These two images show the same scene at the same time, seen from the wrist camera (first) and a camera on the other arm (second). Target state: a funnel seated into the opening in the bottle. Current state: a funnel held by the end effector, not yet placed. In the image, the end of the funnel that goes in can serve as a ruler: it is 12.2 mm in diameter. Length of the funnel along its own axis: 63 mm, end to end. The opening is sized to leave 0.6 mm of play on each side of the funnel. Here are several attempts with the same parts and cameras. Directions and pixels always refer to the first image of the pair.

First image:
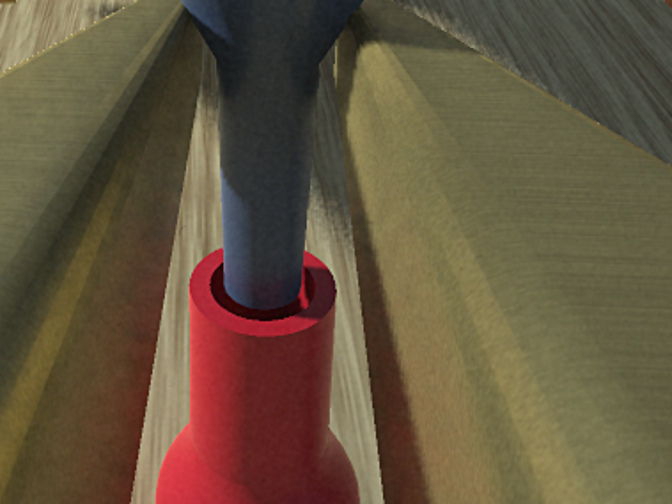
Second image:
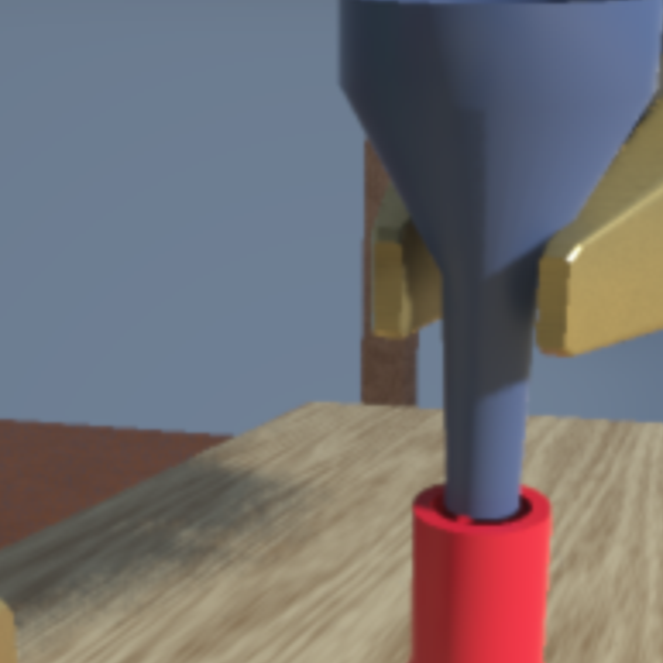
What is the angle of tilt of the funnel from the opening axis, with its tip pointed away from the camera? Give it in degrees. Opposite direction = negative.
0

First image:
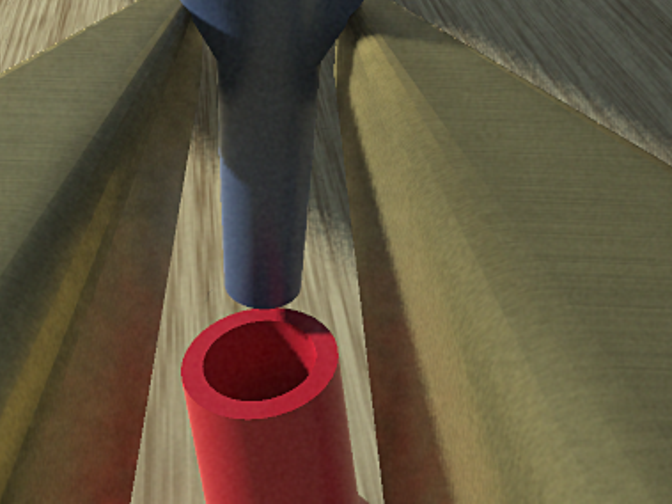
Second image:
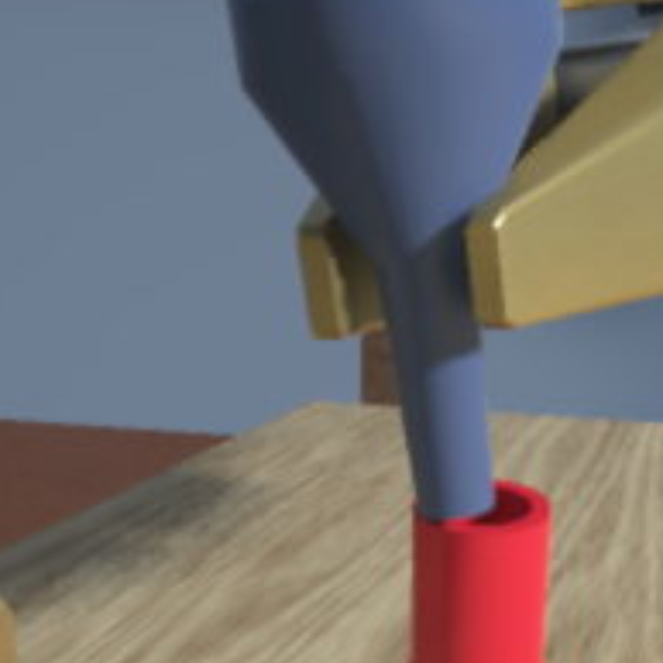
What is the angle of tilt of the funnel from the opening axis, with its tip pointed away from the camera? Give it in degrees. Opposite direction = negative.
3

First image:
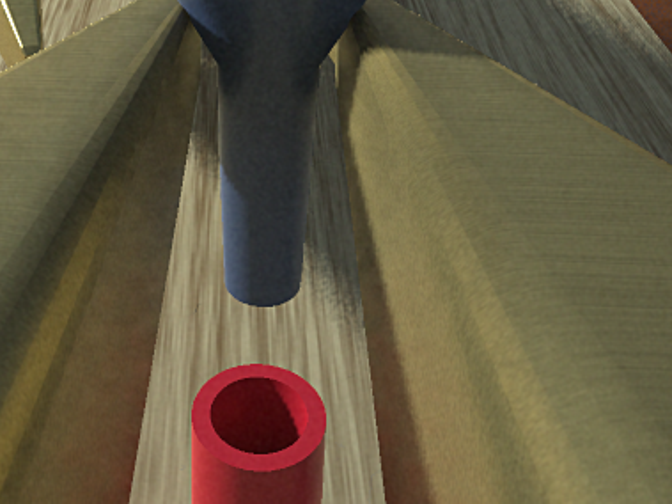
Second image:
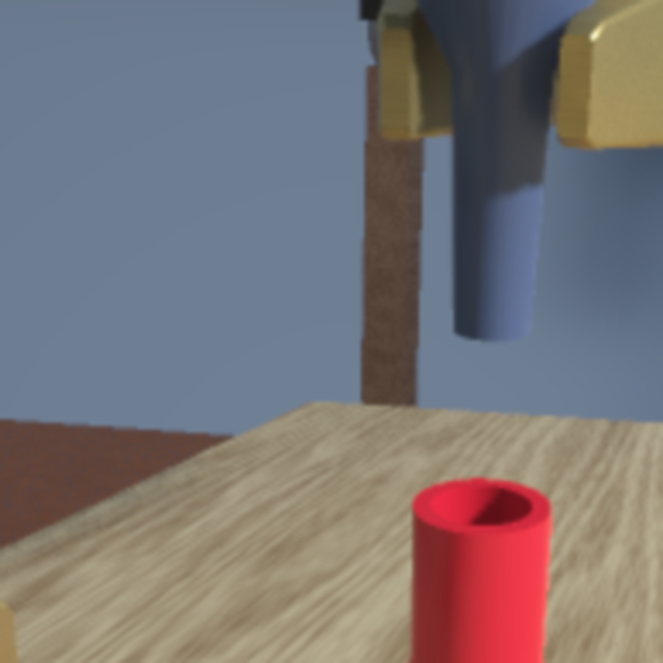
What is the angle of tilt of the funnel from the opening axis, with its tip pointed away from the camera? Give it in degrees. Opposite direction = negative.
2
